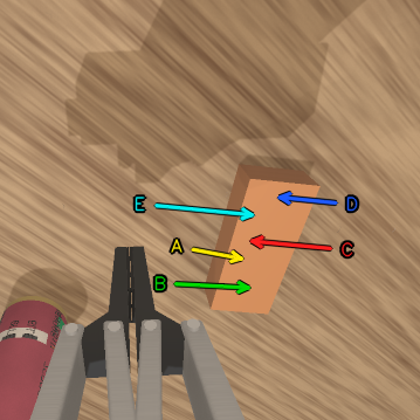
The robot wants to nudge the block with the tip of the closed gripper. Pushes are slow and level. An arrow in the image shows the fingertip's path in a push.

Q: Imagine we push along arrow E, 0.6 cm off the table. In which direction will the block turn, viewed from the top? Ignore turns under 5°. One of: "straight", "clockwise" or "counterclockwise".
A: clockwise

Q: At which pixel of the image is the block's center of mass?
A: [254, 243]

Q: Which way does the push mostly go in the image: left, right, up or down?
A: right

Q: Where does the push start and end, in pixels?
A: From [156, 205] to [251, 214]
